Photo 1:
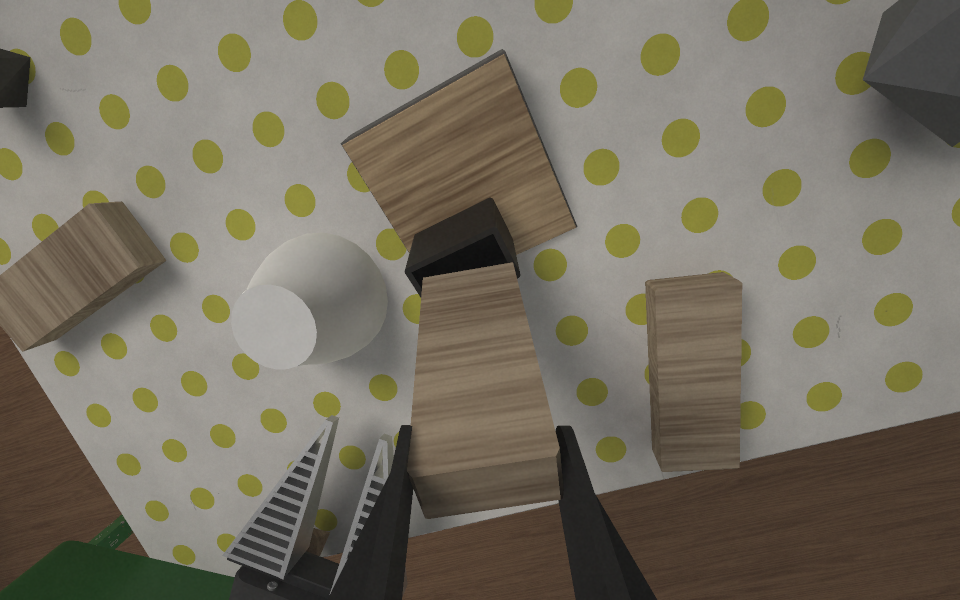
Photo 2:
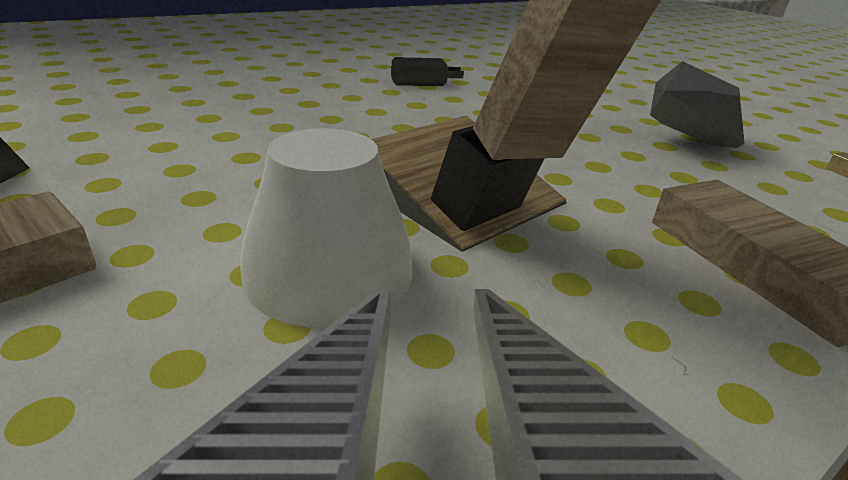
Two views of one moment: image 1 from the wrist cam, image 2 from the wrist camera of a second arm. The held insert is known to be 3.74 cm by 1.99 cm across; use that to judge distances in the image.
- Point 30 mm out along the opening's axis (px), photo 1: [461, 309]
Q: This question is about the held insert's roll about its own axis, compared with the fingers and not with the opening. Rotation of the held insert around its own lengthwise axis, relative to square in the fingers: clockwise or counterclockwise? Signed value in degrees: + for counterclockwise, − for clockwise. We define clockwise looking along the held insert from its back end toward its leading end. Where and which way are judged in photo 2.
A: 11
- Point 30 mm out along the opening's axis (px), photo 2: [529, 77]
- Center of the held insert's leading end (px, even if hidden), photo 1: [471, 289]
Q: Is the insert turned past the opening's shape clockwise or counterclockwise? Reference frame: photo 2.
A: clockwise
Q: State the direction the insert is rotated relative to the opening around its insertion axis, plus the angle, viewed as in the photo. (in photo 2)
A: clockwise, 17°
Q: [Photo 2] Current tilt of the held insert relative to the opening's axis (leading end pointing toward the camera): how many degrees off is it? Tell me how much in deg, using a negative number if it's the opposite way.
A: -1
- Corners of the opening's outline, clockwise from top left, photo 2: [458, 133], [515, 118], [545, 142], [490, 161]
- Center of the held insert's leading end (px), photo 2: [517, 145]
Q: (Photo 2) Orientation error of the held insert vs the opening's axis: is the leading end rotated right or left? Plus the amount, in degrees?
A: Left, 3°
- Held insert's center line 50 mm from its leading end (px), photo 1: [478, 365]
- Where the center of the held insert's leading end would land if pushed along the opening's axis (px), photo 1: [471, 287]
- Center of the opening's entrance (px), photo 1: [462, 273]
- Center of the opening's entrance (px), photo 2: [503, 138]
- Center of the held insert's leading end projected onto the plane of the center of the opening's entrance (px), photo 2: [515, 148]
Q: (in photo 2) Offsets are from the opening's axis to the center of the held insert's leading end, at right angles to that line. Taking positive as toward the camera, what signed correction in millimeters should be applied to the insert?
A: -3.6 mm
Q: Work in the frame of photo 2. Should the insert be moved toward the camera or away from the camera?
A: away from the camera
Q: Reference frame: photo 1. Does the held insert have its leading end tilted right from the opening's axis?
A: No
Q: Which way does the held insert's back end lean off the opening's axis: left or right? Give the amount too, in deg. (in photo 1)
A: Right, 2°
